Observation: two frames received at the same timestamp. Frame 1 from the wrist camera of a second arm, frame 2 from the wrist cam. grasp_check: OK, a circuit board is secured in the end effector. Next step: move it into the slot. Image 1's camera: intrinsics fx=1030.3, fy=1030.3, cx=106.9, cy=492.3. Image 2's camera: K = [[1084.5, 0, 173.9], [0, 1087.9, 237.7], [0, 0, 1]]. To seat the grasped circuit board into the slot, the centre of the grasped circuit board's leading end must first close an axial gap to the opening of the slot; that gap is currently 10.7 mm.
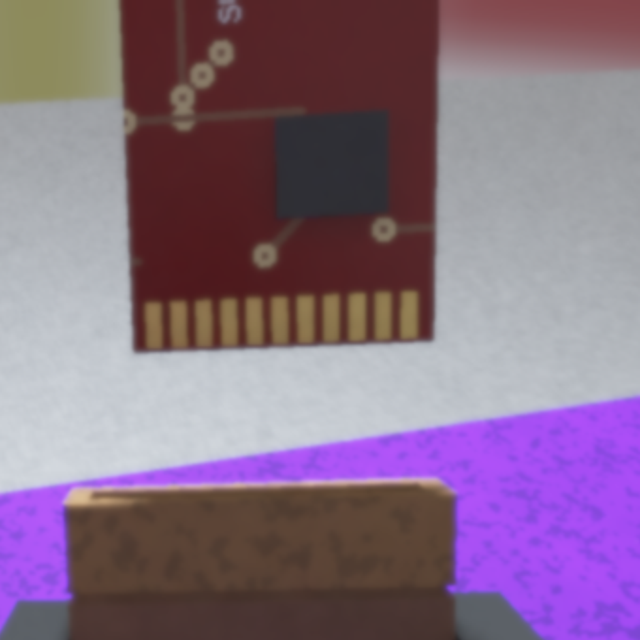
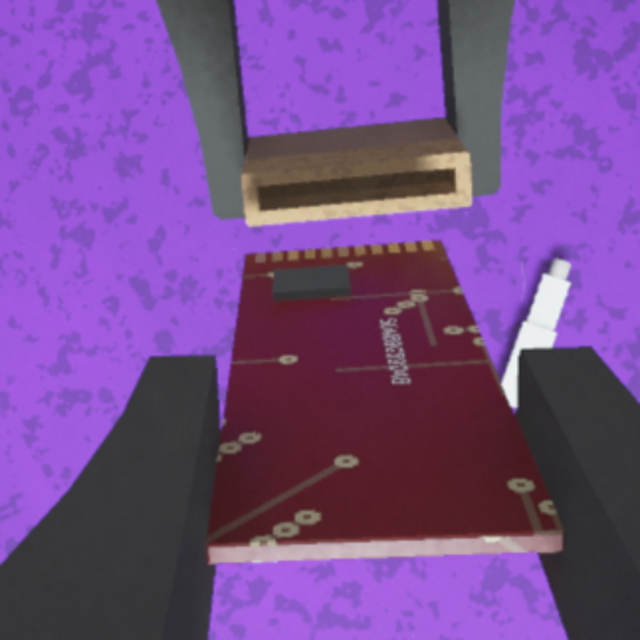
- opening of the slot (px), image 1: (254, 490)
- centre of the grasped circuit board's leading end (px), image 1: (280, 347)
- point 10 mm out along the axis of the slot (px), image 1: (252, 362)
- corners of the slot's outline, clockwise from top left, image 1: (92, 491), (418, 482), (427, 490), (88, 499)
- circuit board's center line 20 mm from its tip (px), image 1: (277, 85)
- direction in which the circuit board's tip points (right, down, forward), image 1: [0.04, 0.98, 0.18]
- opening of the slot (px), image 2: (355, 190)
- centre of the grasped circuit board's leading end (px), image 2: (342, 252)
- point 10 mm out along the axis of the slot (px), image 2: (360, 211)
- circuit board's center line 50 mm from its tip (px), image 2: (368, 451)
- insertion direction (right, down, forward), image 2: [0.10, -0.30, 0.95]
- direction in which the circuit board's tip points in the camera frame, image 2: [0.10, -0.30, 0.95]
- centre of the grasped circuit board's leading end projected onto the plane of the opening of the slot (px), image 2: (338, 226)
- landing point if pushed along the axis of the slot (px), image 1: (282, 479)
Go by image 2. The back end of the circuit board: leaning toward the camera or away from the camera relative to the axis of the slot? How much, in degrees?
0.0°
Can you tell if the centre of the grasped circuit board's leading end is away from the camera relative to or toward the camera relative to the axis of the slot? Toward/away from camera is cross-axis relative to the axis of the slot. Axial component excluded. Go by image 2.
away
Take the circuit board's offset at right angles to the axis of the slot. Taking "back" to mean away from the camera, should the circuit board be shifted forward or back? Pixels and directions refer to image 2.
forward
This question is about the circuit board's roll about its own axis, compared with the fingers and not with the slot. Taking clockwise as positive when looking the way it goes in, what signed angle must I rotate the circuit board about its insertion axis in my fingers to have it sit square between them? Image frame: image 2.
2.4°
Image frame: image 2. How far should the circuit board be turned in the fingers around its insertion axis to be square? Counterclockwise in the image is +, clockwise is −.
-2.4°
